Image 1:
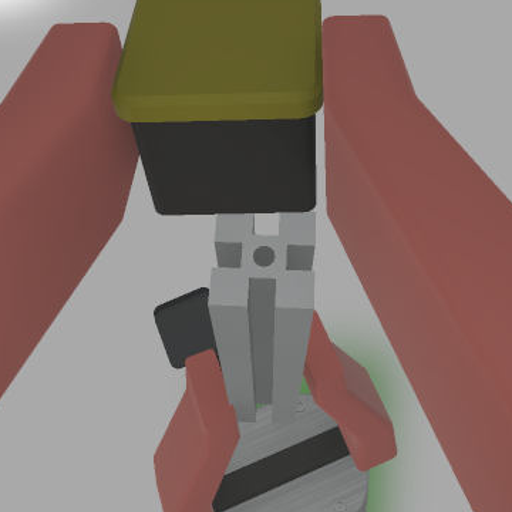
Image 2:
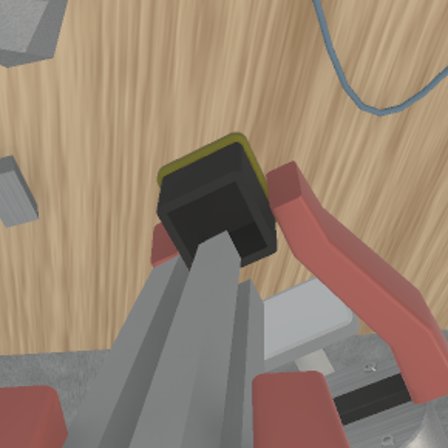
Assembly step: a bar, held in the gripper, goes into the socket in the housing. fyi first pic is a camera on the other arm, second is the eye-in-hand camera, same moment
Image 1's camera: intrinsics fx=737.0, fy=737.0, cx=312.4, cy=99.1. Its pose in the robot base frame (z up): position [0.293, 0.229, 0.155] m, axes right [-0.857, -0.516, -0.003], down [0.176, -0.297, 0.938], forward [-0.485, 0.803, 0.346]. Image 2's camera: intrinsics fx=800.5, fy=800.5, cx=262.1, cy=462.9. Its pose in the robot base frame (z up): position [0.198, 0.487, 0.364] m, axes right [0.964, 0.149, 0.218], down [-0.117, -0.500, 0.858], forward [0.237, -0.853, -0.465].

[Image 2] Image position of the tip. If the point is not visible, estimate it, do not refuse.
(209, 286)
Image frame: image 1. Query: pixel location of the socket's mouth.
(240, 153)
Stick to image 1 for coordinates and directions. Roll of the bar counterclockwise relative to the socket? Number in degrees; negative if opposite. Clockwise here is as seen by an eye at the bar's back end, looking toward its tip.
1
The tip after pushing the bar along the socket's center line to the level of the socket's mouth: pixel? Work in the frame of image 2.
(211, 232)
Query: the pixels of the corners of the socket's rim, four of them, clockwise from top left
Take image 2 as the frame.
(166, 213), (235, 181), (267, 247), (202, 276)
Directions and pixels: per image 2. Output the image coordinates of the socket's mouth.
(218, 230)
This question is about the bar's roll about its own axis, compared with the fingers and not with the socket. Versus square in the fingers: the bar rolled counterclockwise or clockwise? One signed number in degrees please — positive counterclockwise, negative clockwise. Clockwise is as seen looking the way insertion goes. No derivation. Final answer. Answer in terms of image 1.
23
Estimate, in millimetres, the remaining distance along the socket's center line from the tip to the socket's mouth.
30.1 mm
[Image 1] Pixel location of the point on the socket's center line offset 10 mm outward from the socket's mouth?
(245, 191)
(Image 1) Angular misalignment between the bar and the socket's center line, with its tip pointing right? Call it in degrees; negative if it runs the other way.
2
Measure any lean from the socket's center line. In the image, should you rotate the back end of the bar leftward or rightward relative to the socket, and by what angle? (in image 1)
Rightward, 2°
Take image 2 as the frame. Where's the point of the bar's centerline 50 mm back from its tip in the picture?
(193, 354)
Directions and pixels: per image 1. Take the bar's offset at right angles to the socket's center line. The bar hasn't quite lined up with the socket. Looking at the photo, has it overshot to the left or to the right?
It has overshot to the right.
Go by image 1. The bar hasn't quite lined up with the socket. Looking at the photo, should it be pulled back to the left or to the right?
It should be pulled back to the left.
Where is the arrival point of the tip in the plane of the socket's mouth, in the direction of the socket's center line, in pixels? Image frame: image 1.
(250, 152)
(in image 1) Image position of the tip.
(264, 256)
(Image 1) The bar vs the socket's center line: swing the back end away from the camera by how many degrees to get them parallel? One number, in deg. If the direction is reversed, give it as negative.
-14
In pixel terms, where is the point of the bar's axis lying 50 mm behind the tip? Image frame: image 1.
(264, 329)
